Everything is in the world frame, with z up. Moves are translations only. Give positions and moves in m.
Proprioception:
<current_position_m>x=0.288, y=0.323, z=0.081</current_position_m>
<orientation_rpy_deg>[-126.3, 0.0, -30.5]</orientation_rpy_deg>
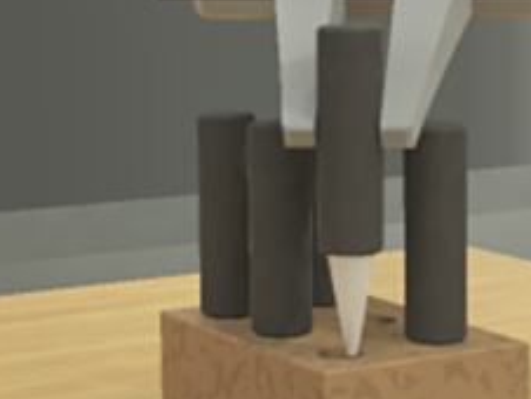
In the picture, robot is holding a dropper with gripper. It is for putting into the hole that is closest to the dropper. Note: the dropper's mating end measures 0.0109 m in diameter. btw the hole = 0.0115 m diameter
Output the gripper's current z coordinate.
0.081 m
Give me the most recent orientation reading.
[-126.3, 0.0, -30.5]
